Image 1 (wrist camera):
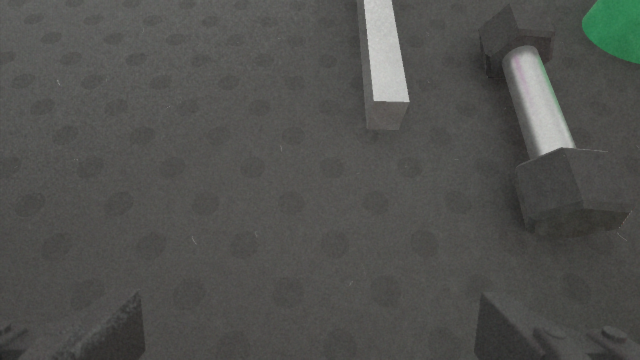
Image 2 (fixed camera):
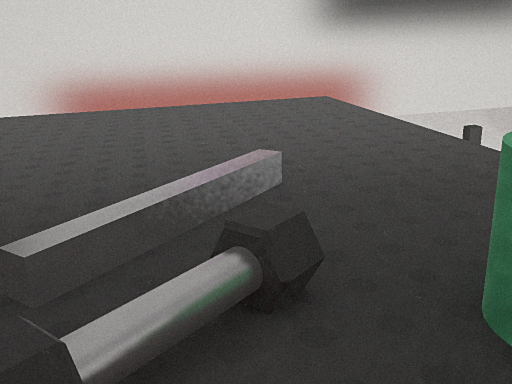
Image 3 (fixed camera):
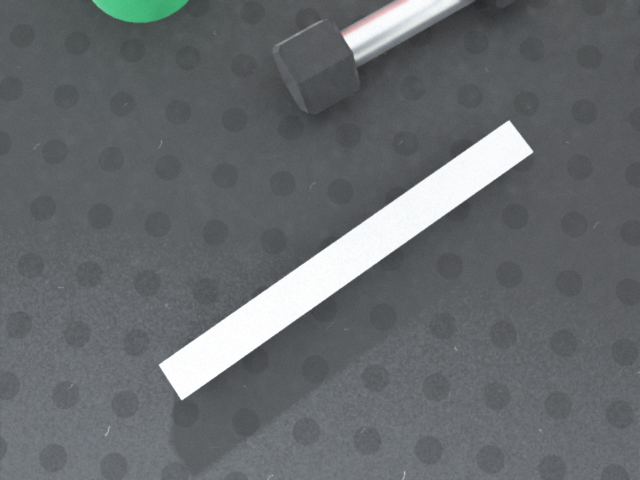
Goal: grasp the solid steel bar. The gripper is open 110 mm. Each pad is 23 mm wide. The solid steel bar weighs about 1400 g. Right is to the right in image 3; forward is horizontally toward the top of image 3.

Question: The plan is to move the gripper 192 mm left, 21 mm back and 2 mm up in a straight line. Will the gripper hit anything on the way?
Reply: No
